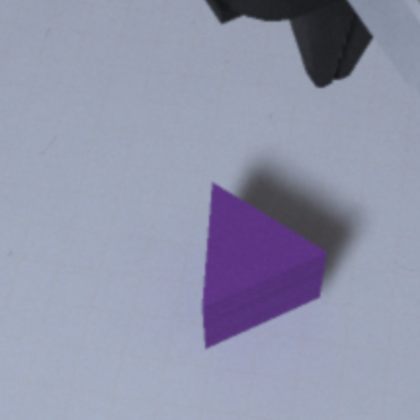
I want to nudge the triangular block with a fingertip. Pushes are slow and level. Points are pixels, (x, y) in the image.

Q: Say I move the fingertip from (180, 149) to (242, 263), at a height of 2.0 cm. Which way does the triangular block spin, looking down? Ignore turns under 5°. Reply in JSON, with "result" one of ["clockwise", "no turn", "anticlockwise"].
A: {"result": "no turn"}
